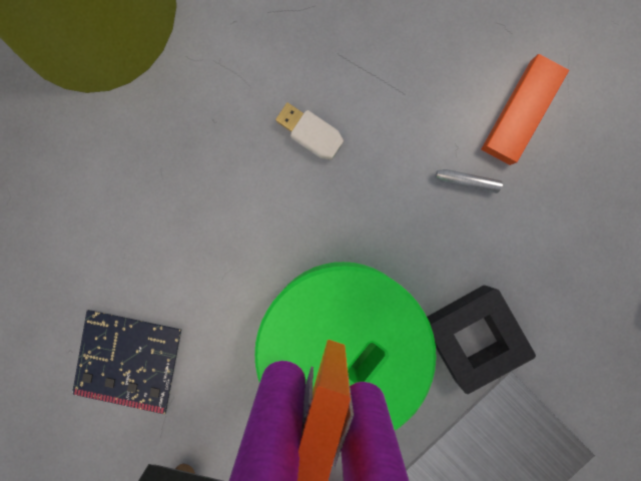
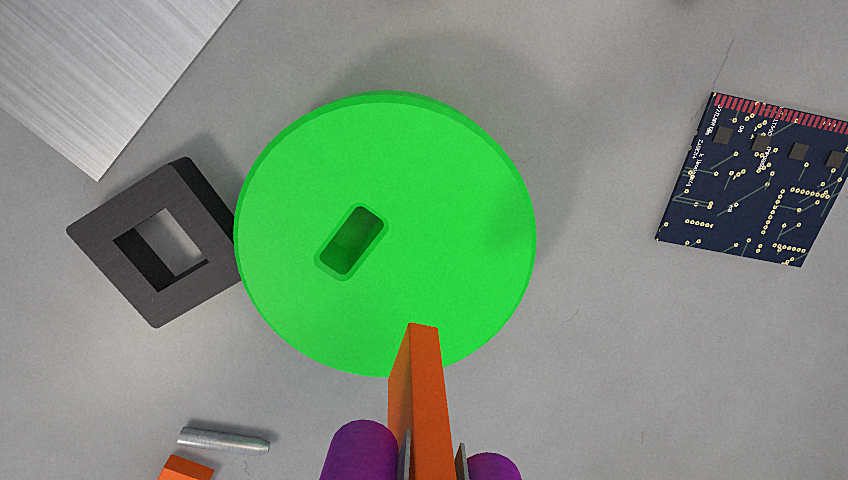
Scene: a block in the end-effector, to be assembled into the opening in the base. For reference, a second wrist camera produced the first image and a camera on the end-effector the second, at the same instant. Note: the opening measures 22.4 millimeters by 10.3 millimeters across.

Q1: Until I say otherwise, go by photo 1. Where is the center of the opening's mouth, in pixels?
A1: (365, 365)
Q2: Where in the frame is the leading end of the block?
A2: (329, 366)
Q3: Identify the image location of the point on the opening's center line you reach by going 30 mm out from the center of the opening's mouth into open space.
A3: (374, 396)
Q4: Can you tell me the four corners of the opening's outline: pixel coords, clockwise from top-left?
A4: (371, 342), (387, 354), (360, 388), (344, 376)
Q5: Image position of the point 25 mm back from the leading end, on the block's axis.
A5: (326, 388)
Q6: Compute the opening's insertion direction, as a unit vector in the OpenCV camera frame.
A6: [0.03, -0.03, 1.00]
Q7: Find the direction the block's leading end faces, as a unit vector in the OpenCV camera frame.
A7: [0.06, 0.14, 0.99]
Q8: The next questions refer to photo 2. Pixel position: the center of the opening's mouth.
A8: (350, 243)
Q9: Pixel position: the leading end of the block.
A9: (412, 355)
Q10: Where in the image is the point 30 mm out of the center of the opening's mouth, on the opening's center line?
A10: (336, 286)
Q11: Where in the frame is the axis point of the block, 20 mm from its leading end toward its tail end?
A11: (415, 424)
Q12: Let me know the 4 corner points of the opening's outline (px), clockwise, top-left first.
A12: (358, 204), (386, 225), (343, 279), (315, 260)
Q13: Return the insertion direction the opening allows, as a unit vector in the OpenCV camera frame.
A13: [-0.03, -0.35, 0.94]
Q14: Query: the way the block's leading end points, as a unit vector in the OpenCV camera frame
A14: [-0.06, -0.50, 0.87]
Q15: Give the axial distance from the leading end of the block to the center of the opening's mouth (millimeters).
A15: 37
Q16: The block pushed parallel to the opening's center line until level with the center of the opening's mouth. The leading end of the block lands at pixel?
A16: (411, 287)
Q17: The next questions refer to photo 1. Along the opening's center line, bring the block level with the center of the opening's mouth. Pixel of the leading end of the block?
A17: (329, 335)
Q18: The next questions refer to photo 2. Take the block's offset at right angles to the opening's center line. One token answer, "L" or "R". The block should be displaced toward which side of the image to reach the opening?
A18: L
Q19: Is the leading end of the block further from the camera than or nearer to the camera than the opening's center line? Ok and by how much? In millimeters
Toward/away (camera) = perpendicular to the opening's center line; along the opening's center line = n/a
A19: 12 mm further
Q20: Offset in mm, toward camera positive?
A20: -12 mm
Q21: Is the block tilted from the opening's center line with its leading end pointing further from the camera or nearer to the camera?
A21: nearer
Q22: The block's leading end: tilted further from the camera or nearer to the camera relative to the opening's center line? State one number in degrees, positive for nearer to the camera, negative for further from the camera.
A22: 9
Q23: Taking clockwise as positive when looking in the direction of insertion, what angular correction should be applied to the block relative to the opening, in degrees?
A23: 22°
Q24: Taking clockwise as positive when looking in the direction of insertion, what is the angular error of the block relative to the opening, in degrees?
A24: -22°
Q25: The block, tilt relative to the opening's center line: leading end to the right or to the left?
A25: left
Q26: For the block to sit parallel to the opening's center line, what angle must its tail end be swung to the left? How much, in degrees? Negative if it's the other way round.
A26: 3
